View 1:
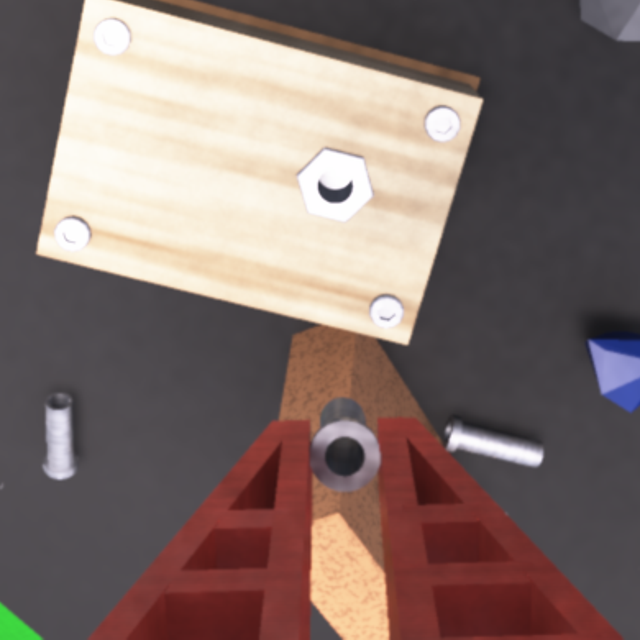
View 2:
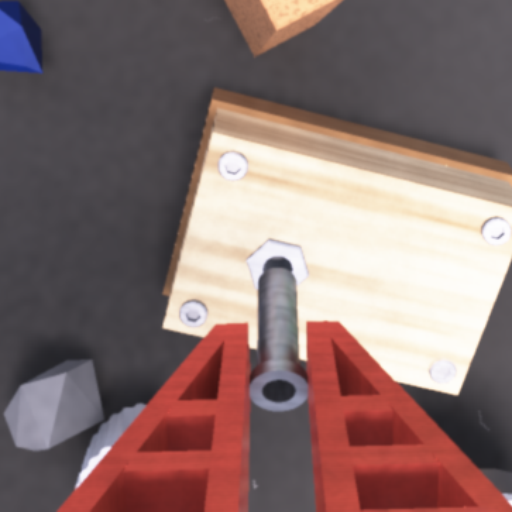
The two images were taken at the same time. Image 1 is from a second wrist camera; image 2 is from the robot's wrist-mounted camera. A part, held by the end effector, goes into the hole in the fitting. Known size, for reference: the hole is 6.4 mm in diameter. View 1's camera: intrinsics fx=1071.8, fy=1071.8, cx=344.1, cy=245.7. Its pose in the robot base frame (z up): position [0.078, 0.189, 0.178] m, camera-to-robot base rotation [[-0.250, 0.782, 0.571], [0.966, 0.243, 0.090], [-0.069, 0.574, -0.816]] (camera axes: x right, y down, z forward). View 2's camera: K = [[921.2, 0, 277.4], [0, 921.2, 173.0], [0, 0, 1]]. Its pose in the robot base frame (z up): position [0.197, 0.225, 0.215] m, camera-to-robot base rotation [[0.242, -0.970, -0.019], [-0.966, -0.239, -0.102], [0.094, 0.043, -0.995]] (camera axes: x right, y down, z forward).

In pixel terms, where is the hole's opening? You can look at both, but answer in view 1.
[335, 186]
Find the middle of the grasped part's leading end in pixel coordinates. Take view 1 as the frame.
[342, 419]
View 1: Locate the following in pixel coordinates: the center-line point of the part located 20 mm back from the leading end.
[344, 453]
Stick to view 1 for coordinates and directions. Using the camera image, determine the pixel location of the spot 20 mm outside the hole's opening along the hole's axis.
[336, 218]
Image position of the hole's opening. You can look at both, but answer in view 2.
[277, 269]
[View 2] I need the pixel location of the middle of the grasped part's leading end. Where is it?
[277, 282]
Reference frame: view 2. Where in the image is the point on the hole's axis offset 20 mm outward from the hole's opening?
[279, 317]
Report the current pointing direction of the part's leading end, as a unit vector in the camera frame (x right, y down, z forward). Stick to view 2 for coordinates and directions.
[-0.01, -0.58, 0.81]
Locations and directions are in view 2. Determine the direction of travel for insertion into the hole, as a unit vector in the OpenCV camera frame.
[-0.01, -0.35, 0.94]
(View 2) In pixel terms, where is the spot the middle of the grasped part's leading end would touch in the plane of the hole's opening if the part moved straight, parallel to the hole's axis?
[274, 176]
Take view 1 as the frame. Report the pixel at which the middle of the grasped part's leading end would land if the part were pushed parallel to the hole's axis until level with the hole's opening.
[339, 301]
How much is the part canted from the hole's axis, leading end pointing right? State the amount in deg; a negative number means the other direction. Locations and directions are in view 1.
0
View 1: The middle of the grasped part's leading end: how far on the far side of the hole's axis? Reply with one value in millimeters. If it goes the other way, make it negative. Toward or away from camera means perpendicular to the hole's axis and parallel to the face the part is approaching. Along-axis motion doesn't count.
20.7
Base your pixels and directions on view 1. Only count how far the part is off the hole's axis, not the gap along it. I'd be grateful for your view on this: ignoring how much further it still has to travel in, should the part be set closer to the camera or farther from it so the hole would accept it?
closer
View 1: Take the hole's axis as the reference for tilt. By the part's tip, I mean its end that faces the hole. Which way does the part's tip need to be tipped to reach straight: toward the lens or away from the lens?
Toward the lens, by 15°.
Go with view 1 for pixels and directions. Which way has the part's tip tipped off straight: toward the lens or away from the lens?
Away from the lens, by 15°.
